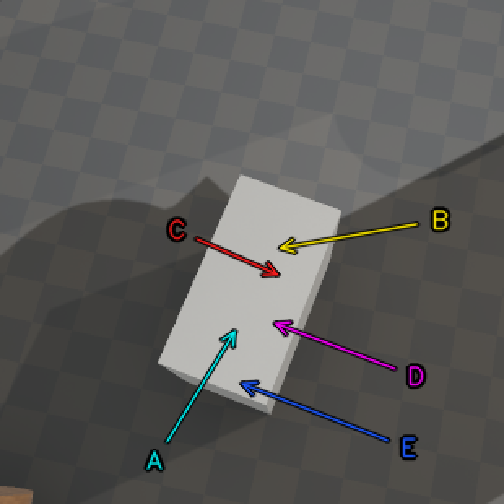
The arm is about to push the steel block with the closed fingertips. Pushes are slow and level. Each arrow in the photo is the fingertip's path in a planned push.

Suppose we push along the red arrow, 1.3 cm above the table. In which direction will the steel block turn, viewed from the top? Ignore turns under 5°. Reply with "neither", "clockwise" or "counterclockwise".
clockwise
